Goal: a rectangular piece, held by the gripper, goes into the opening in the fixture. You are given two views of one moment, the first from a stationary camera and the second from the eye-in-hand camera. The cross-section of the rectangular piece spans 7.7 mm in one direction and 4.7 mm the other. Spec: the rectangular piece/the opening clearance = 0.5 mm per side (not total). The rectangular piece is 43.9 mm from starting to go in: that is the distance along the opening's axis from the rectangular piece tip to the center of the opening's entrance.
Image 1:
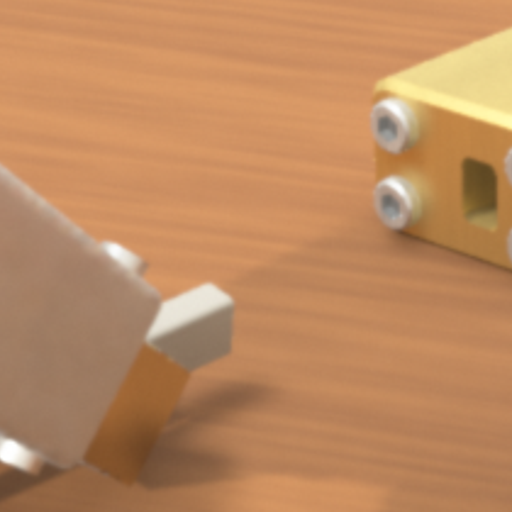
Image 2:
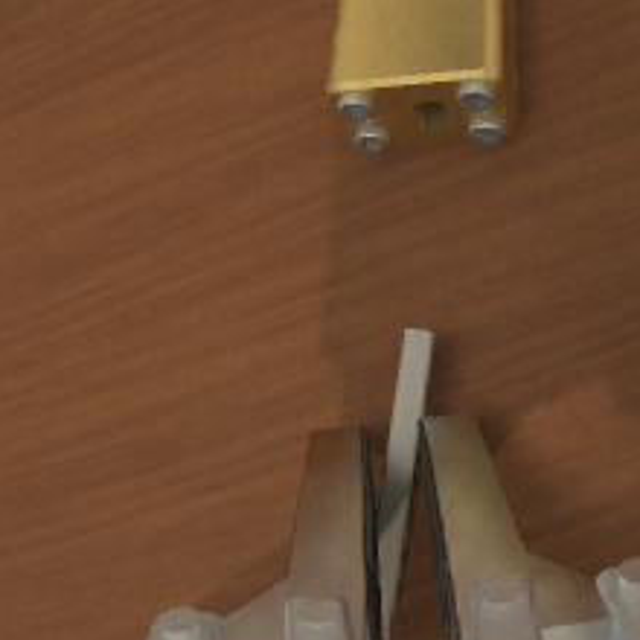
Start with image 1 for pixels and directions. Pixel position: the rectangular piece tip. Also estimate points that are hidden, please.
[219, 318]

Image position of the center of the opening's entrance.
[479, 193]

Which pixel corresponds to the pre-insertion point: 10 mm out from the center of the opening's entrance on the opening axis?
[424, 219]

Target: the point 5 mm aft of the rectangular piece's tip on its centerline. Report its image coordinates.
[184, 334]

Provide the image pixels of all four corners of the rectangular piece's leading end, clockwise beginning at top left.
[207, 280], [235, 299], [232, 356], [204, 336]

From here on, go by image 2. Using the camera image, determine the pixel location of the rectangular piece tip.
[420, 337]

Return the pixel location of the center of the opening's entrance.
[433, 116]

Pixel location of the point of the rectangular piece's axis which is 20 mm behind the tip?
[402, 457]

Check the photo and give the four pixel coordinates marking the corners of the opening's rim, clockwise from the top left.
[412, 103], [443, 100], [453, 129], [423, 131]

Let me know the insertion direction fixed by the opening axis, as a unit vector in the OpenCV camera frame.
[0.14, -0.88, 0.46]

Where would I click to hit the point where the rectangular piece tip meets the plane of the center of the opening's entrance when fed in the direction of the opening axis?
[437, 117]

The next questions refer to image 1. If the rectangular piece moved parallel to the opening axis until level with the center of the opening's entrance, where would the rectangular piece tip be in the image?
[483, 196]

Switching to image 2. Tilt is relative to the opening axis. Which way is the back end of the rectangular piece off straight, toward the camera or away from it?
Away from the camera, by 3°.

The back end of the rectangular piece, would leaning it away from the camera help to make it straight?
No

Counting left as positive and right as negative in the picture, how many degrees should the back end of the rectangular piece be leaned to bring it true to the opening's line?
-3°

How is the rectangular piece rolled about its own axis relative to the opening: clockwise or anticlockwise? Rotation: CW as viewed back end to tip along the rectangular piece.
Clockwise

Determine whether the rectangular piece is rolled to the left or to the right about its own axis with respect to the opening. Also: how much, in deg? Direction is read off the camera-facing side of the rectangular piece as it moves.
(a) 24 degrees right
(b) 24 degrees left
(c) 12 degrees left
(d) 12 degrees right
d

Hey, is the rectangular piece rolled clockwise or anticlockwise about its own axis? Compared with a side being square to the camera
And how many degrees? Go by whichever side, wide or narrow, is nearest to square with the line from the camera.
Can't tell exactly from this view: somewhere between 11 degrees clockwise and 17 degrees anticlockwise. I'd look again from closer, or from another side.

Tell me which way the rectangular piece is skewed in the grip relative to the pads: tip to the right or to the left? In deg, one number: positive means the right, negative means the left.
14
